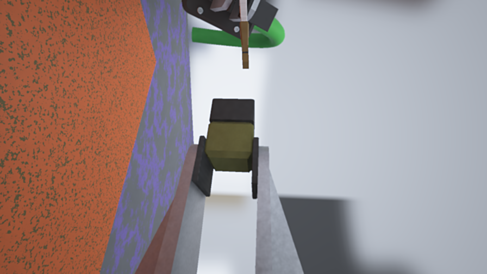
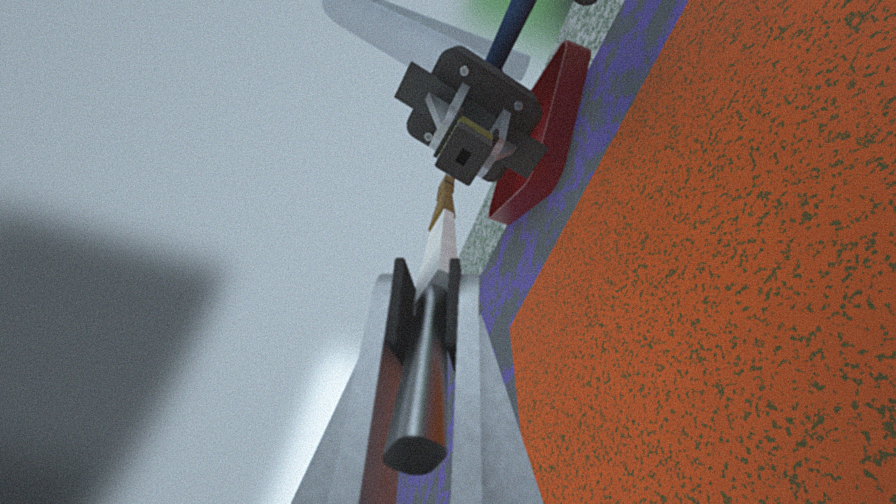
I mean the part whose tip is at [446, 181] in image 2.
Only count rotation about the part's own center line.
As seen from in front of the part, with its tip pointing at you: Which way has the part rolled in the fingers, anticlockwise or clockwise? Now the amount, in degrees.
31.4° anticlockwise
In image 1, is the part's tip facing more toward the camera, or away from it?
Toward
